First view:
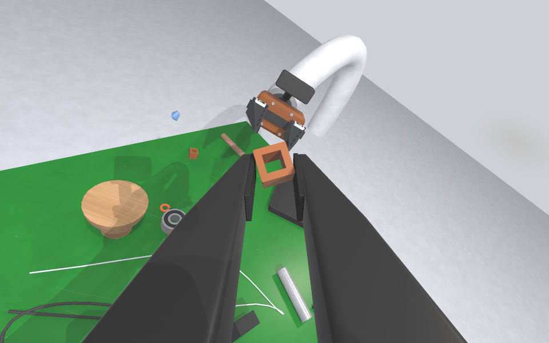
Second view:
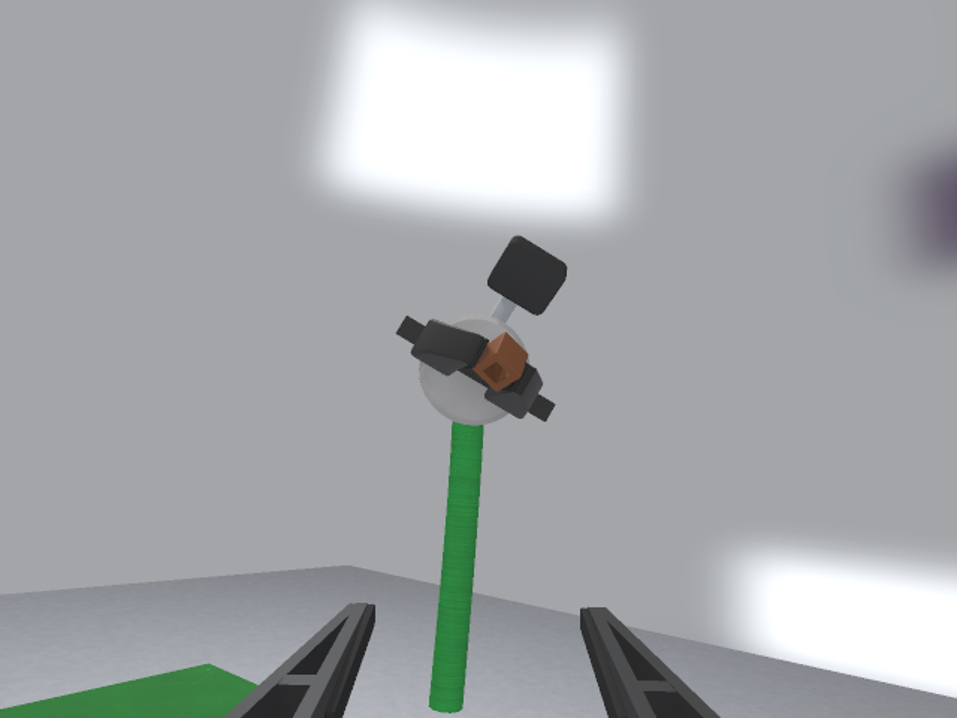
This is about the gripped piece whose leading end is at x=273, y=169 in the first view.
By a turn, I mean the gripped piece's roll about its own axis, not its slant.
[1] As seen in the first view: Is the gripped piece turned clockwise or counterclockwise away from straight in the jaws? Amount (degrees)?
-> Counterclockwise, 17°
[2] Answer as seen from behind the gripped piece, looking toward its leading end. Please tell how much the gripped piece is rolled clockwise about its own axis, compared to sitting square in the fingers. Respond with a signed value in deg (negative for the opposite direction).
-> -17
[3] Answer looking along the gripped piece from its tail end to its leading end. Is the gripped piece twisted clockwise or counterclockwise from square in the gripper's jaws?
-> Counterclockwise
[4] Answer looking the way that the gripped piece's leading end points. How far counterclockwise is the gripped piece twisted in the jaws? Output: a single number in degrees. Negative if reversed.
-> 17
